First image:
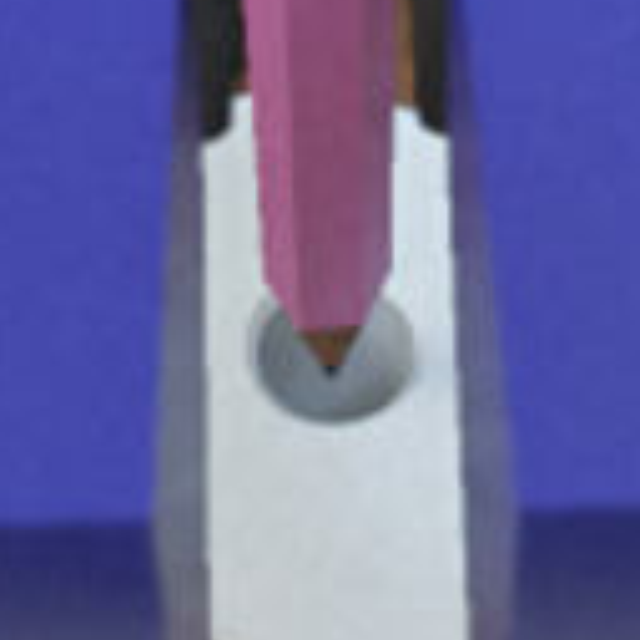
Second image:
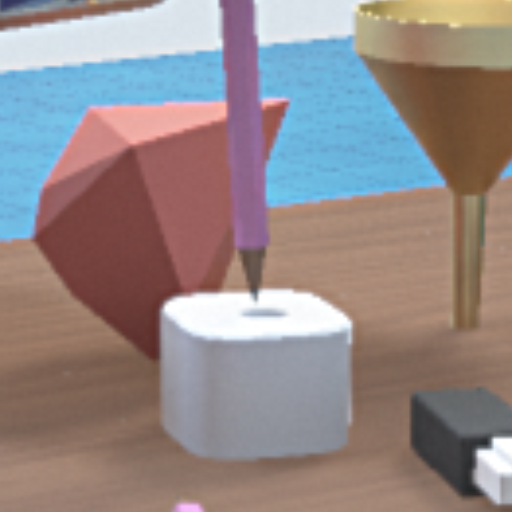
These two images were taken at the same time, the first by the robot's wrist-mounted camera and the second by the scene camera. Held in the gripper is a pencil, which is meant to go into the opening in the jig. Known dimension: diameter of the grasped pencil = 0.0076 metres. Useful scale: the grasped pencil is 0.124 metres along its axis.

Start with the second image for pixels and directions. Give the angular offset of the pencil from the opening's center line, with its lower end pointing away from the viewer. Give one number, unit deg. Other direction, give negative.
-2
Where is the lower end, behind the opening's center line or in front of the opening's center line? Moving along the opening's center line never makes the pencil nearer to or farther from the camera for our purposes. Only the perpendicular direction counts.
Behind
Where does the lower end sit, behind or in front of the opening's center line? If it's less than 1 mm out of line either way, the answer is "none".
Behind
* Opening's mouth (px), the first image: (336, 344)
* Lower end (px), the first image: (330, 372)
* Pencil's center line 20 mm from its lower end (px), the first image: (326, 213)
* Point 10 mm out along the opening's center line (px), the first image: (330, 256)
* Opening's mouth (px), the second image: (264, 312)
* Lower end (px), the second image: (255, 303)
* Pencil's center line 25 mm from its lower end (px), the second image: (248, 189)
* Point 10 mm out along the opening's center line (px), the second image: (264, 267)
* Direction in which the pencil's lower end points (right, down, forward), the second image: [0.06, 0.98, 0.20]
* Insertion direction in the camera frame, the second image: [-0.01, 0.97, 0.24]
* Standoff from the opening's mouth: 1.6 mm
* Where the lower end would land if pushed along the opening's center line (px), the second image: (255, 310)
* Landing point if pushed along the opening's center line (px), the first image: (331, 385)
